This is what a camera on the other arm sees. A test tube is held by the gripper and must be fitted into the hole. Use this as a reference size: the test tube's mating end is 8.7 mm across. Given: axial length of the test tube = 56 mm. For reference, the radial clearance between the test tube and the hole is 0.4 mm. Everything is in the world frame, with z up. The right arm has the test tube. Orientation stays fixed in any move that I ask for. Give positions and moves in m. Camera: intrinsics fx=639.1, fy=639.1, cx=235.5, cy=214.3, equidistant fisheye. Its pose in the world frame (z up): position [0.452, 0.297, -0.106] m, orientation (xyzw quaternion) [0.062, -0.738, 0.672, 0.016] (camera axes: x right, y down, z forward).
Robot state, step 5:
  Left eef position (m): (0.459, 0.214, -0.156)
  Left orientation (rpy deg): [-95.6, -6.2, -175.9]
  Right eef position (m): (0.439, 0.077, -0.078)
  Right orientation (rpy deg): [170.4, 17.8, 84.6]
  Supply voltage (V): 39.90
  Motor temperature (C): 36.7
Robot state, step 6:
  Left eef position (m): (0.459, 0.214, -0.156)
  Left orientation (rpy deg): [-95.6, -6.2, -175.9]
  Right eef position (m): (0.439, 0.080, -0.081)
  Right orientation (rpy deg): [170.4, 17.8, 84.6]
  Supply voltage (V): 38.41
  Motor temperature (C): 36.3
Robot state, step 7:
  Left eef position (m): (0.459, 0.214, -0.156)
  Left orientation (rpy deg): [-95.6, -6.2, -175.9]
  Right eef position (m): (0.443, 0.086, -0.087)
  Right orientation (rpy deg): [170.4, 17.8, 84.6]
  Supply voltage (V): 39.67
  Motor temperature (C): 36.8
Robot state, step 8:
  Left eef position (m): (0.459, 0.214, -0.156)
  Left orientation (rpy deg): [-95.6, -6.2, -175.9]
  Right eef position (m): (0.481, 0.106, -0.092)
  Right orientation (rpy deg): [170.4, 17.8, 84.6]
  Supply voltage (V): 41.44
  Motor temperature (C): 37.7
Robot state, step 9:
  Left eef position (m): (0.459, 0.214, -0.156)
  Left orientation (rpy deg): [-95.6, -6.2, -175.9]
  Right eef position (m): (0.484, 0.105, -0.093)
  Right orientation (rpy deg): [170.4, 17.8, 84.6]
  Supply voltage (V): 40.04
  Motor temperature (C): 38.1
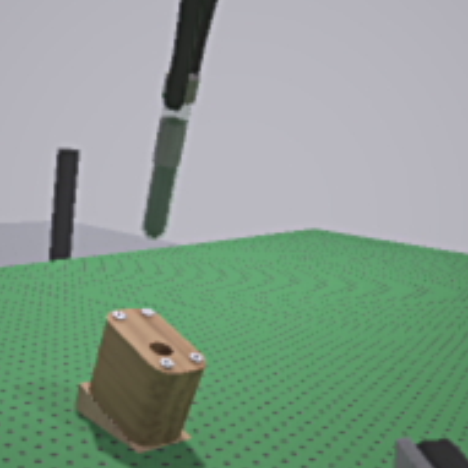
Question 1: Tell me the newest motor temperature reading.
38.1 C

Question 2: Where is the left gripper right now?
(0.459, 0.214, -0.156)

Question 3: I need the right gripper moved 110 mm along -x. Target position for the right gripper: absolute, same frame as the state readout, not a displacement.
(0.374, 0.105, -0.093)
